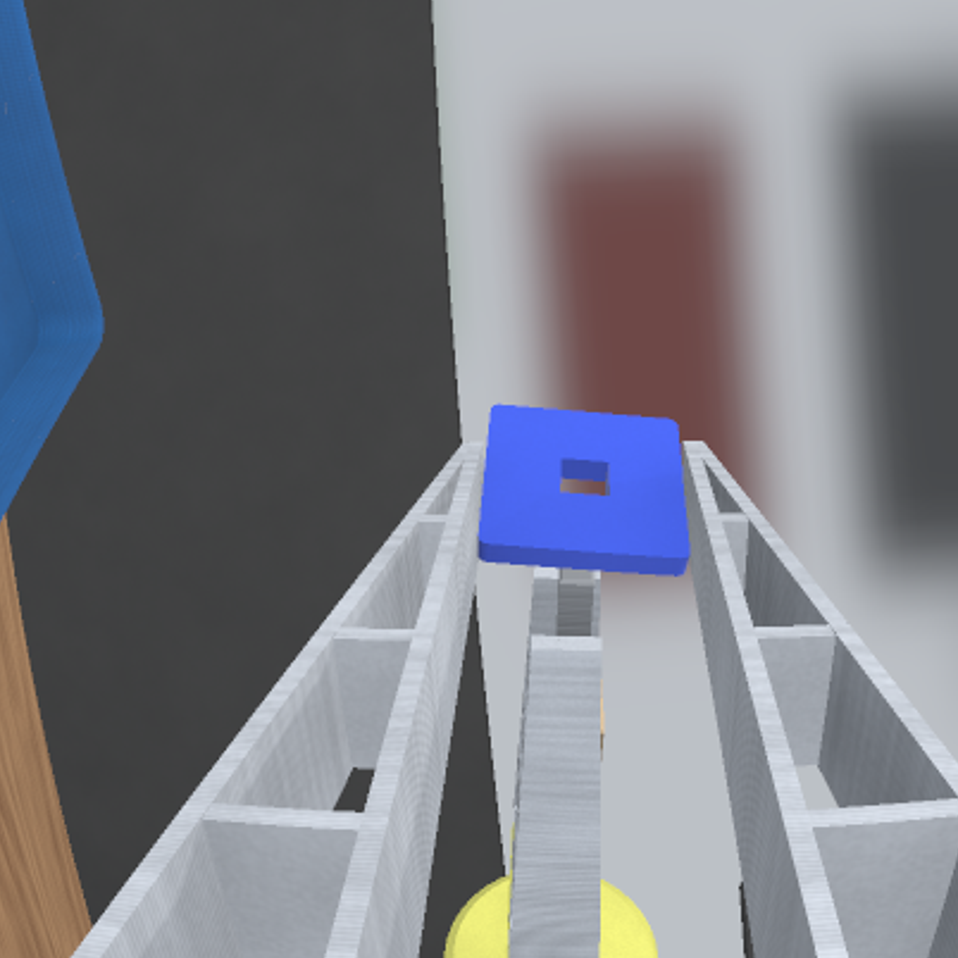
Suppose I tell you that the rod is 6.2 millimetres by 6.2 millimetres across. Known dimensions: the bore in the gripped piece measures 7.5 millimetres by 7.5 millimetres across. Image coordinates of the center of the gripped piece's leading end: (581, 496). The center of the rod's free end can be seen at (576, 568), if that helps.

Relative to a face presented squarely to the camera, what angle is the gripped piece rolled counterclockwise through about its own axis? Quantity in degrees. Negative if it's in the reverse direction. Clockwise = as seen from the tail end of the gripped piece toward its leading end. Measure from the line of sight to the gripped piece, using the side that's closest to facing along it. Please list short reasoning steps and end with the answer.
Across its leading end, its midline runs from (483, 488) to (679, 504)
Square to the camera, that would run from (484, 480) to (679, 511)
So it's rolled about 6° counterclockwise
=> 6
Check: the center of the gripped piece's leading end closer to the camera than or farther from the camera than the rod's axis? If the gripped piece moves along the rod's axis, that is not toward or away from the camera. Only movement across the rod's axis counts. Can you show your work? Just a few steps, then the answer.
Leading end at (581, 496), rod at (576, 568)
Gap along the axis ≈ 21.8 mm
Pushed straight on, it lands at (576, 588)
Its miss has a component of 20.1 px closer to the camera
Scale that way ≈ 4.26 px/mm
Offset = 20.1 / 4.26 = 4.7 mm
=> Closer
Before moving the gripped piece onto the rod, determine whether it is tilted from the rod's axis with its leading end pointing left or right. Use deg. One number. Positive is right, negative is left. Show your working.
Leading end at (581, 496)
10 mm back along its center line: (589, 449)
If it were straight, that would be at (584, 448)
The difference has a component of 5.0 px right
At about 6.64 px/mm, that's 5.0 / 6.64 = 0.8 mm
Its tail end leans asin(0.8 / 10) = 5° that way, so its leading end points left
=> -5
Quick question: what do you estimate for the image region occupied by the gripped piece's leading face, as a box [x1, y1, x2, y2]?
[476, 423, 686, 578]
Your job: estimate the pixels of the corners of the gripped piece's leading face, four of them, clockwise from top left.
(489, 423), (672, 438), (686, 578), (476, 562)
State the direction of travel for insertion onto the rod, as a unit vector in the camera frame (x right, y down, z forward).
[-0.04, 0.78, 0.62]
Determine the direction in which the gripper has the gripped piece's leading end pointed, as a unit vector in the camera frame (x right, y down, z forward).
[-0.11, 0.76, 0.64]
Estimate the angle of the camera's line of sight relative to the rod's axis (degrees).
43°
